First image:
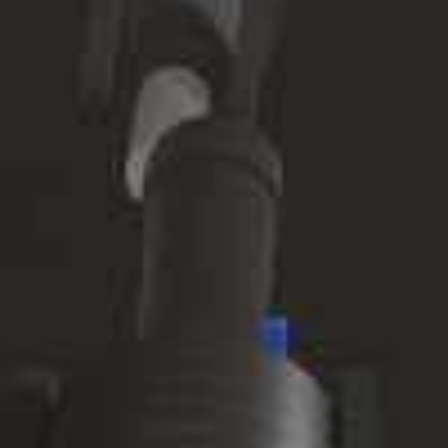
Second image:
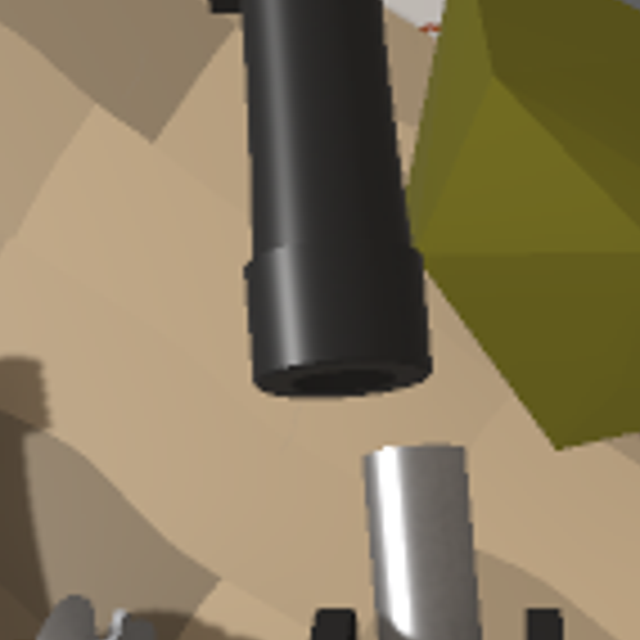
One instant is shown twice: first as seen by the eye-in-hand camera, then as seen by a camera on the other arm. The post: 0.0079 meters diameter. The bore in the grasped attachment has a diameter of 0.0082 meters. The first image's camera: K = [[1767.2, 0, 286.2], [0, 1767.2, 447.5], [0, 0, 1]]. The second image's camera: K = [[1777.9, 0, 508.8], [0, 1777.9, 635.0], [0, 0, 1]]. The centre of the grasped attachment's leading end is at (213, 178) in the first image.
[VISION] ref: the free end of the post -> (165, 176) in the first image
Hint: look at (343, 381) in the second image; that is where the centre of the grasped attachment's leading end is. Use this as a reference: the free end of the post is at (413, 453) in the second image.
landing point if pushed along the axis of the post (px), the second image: (350, 453)
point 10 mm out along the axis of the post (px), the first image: (160, 221)
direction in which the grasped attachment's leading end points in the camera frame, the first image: [-0.01, -0.55, 0.84]
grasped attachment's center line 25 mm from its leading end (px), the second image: (315, 53)
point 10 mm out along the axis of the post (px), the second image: (402, 324)
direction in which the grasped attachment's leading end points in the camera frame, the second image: [0.09, 0.99, -0.05]
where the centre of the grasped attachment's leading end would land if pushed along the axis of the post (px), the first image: (215, 155)
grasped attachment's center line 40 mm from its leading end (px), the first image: (198, 395)
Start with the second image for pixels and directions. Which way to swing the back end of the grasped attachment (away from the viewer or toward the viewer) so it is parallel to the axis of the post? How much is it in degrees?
0°
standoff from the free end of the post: 5.4 mm
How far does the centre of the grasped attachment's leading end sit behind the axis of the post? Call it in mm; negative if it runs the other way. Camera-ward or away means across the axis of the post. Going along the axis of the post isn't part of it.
-2.7
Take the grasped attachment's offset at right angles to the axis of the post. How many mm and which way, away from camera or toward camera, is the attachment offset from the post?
2.7 mm toward the camera.
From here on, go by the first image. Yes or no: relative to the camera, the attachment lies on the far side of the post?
No
